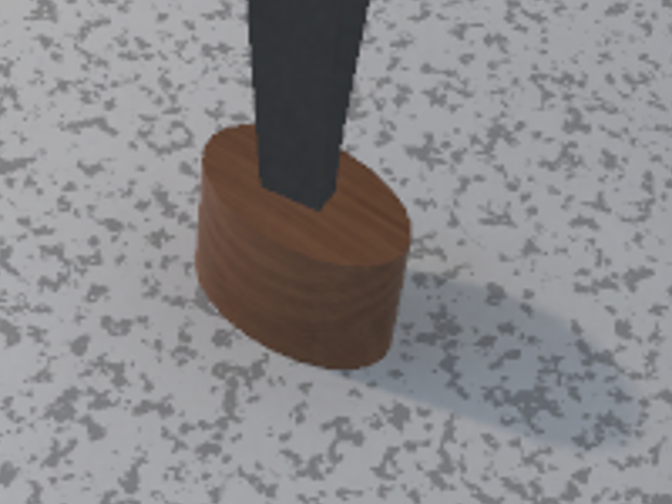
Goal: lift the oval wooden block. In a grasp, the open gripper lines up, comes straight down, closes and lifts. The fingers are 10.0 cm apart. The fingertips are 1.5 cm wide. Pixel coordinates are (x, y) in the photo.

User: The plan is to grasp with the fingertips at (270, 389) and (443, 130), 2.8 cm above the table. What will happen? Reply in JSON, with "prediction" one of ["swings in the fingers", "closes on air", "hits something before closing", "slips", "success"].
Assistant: {"prediction": "success"}
